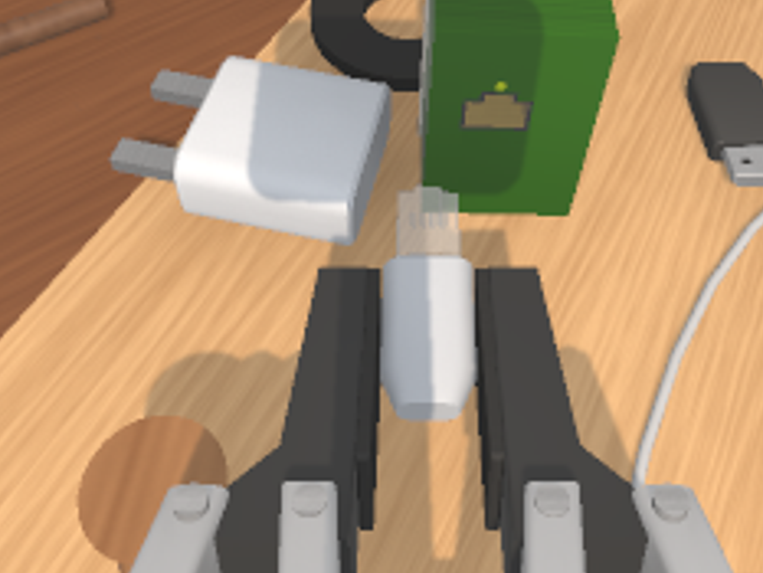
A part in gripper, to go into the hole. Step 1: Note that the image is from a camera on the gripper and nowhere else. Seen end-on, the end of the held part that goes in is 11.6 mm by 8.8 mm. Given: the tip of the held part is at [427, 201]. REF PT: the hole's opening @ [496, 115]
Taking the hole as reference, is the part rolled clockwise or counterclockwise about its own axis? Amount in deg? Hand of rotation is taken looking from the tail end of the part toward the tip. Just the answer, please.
Counterclockwise, 2 degrees
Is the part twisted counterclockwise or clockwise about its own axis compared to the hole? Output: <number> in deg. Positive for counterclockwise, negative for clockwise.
2
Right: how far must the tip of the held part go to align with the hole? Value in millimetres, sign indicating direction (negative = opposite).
14.1
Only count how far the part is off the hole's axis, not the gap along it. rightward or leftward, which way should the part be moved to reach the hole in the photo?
rightward
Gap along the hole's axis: 15.9 mm
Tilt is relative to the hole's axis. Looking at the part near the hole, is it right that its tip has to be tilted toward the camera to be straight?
No
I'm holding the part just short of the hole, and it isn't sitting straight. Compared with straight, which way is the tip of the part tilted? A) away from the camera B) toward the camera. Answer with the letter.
B
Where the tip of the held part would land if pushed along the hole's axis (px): [427, 138]
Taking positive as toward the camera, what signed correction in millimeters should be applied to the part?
+6.4 mm
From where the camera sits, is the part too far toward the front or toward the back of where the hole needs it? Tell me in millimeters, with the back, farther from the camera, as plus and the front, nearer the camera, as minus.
+6.4 mm
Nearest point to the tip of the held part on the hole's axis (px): [500, 178]
